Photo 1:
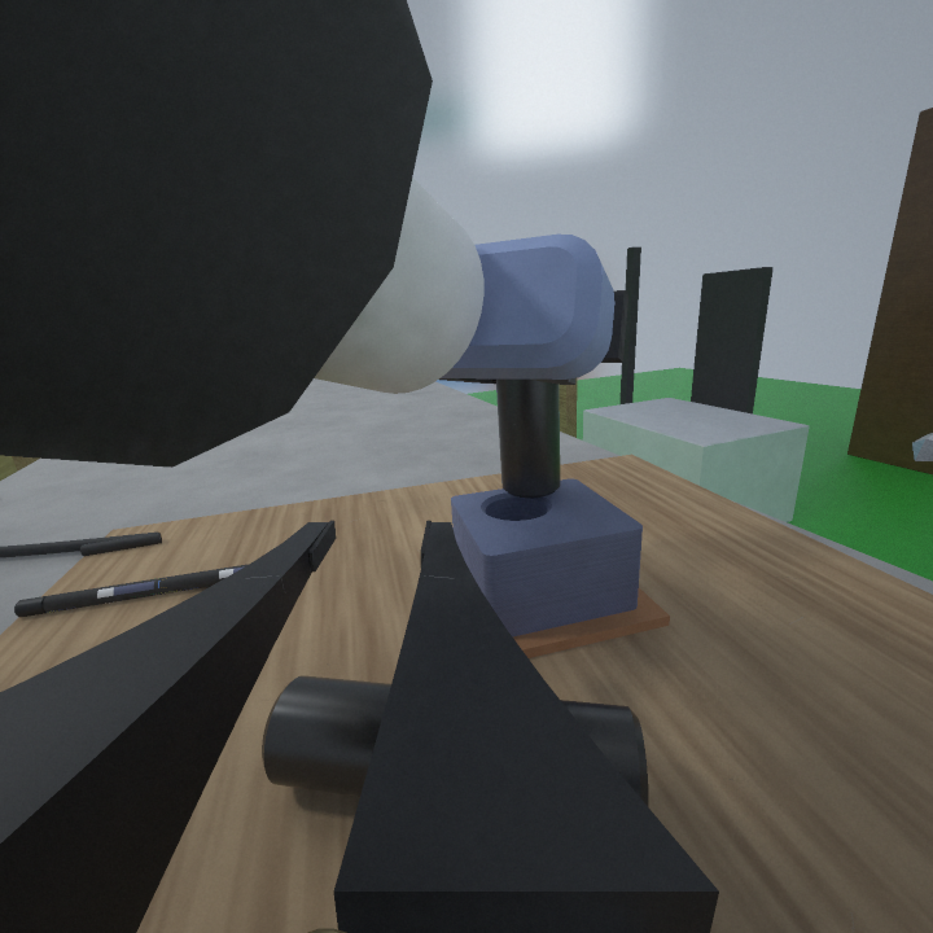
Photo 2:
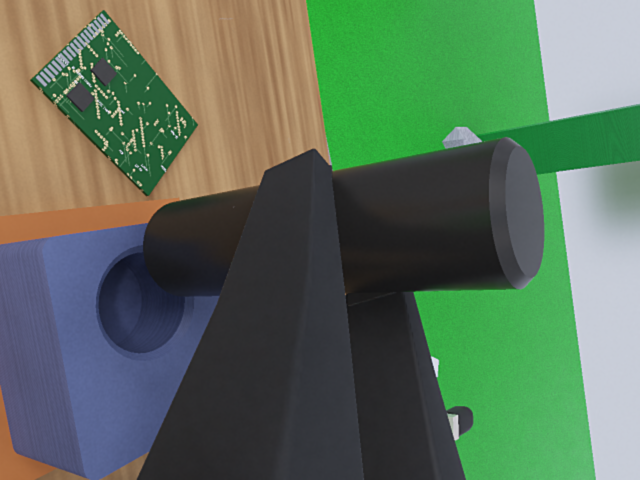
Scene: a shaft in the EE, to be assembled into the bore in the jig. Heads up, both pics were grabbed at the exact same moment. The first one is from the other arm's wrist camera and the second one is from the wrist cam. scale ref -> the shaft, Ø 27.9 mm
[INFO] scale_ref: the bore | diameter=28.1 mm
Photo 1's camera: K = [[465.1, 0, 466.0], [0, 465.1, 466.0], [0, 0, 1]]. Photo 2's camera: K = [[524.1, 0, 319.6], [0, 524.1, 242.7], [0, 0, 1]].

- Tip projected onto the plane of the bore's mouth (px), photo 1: (531, 491)
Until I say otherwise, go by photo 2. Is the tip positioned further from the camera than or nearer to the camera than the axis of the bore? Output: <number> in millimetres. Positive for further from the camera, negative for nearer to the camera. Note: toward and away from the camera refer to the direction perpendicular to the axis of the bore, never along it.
10.1
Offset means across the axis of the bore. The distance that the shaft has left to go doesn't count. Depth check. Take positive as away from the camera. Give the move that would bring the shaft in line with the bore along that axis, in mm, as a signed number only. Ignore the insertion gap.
-10.1
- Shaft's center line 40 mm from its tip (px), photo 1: (528, 406)
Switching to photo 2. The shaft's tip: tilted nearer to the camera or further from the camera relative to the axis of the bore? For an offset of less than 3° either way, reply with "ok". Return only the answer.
ok
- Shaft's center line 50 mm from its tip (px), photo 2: (315, 234)
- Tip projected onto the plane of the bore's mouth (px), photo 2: (176, 249)
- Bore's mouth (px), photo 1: (516, 505)
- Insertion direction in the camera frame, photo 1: [0.06, 0.95, 0.32]
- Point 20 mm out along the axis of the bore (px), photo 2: (197, 301)
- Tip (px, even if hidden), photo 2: (180, 249)
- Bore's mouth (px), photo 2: (149, 302)
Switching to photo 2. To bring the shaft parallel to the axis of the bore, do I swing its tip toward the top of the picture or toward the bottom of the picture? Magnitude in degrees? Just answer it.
0°
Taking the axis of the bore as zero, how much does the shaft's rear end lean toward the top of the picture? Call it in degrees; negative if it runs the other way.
0
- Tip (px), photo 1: (531, 488)
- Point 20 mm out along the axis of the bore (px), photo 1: (515, 463)
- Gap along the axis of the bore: 1.6 mm
